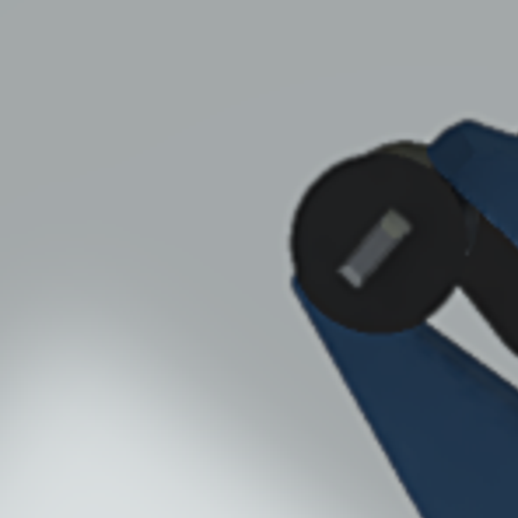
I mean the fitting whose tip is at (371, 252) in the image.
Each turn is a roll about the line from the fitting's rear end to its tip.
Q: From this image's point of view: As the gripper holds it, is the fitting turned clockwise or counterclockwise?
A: Counterclockwise
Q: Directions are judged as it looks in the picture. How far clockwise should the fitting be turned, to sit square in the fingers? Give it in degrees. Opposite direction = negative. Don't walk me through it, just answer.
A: 7
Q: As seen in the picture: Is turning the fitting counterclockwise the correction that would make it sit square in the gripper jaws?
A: No
